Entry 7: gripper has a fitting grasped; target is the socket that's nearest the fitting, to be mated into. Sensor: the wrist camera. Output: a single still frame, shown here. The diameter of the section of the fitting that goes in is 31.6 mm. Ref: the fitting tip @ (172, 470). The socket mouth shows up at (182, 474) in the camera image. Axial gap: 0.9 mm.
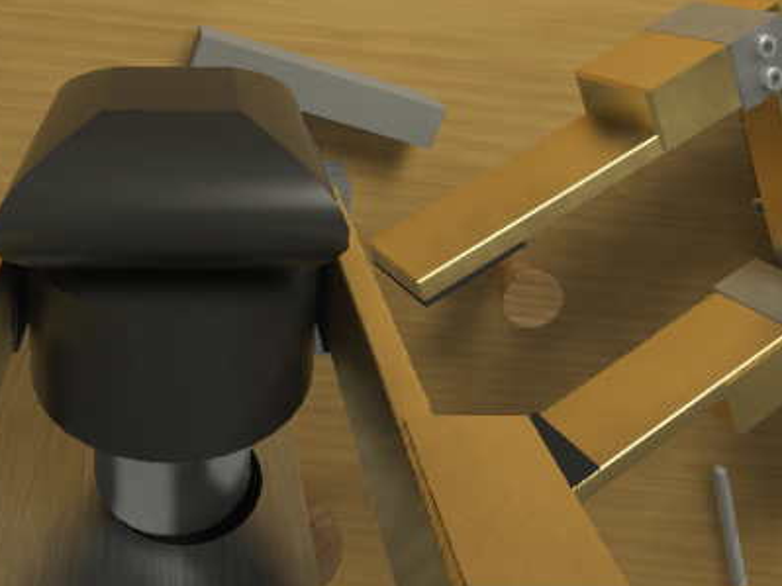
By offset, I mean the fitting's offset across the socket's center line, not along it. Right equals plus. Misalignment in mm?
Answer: -2.2 mm
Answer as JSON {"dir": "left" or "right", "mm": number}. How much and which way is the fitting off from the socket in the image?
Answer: {"dir": "left", "mm": 2.2}
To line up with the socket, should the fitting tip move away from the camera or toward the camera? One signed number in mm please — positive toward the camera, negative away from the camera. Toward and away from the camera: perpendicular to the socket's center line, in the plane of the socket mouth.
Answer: 0.0
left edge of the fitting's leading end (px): (98, 470)
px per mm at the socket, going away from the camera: 4.0
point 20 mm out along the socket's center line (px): (183, 388)
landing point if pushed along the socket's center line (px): (172, 474)
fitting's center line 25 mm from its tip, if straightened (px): (172, 362)
